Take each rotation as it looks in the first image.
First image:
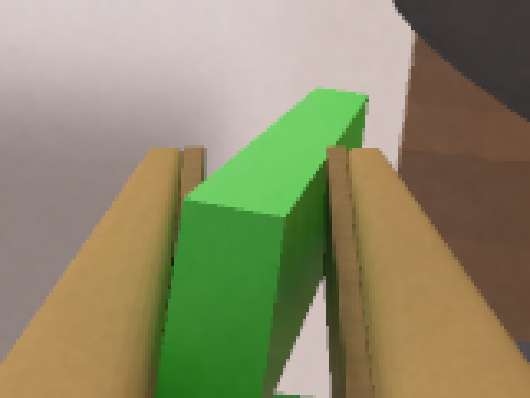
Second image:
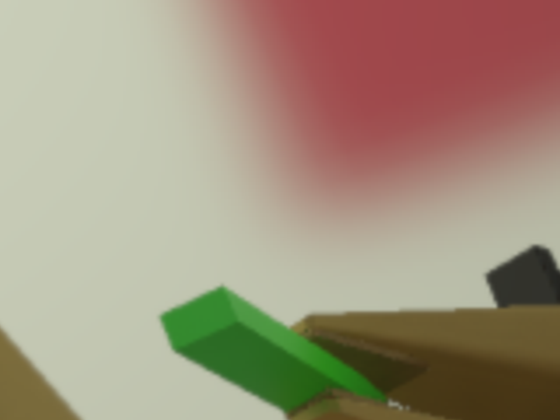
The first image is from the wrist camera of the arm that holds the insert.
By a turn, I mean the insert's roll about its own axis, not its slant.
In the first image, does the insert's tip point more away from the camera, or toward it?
Away
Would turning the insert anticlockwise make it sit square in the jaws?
Yes
